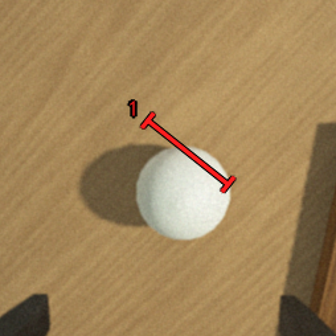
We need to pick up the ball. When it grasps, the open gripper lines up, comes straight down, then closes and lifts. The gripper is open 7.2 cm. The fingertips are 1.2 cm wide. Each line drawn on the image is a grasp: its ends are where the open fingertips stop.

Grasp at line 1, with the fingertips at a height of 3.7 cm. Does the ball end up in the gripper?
No.
